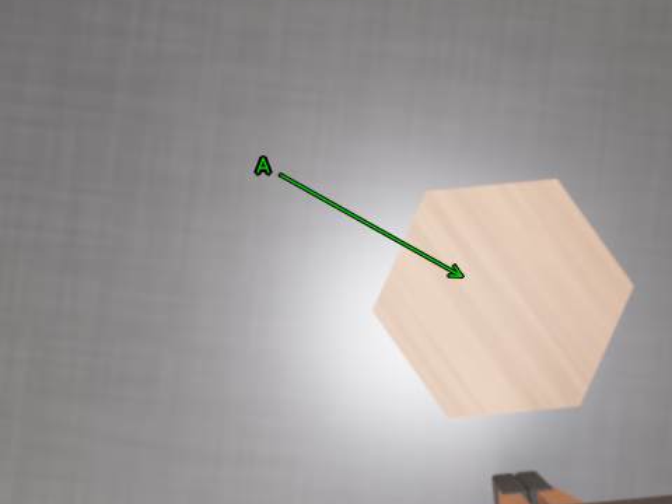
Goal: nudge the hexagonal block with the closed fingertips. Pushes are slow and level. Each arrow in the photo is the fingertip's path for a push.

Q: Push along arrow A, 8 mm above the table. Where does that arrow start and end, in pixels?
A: From (280, 175) to (461, 276)

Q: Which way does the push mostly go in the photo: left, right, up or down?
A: right

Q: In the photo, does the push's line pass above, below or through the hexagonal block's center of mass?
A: Through it

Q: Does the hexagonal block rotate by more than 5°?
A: No
